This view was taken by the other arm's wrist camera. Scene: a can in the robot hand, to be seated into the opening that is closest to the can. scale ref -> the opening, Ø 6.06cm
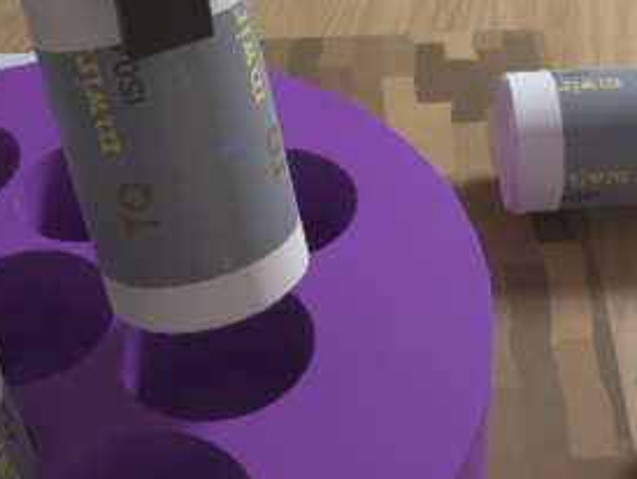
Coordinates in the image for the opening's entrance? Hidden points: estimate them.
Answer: x=214, y=342
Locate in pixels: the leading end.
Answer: x=210, y=283
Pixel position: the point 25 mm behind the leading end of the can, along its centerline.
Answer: x=189, y=205
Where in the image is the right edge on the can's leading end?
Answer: x=301, y=259
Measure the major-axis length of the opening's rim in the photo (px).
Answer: 200
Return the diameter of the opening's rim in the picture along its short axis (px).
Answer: 147
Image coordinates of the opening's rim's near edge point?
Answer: x=230, y=419
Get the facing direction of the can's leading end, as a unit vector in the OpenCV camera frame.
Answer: [0.20, 0.92, 0.33]
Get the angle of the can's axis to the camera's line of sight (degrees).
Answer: 64
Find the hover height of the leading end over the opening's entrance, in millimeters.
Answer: 22
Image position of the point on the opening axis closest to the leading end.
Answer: x=204, y=290
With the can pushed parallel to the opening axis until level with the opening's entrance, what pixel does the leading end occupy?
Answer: x=220, y=334
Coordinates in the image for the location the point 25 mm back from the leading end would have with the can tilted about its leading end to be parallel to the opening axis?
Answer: x=198, y=218
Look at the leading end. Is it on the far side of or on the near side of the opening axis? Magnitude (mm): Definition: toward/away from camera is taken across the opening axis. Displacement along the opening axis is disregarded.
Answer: 3 mm to the far side
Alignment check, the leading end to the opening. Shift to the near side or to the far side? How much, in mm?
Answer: 3 mm to the near side
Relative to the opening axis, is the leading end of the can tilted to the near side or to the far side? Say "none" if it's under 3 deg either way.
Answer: near side
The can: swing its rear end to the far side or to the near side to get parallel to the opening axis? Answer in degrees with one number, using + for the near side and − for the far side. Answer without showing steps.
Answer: 18
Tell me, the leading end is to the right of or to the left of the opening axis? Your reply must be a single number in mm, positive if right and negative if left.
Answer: 2
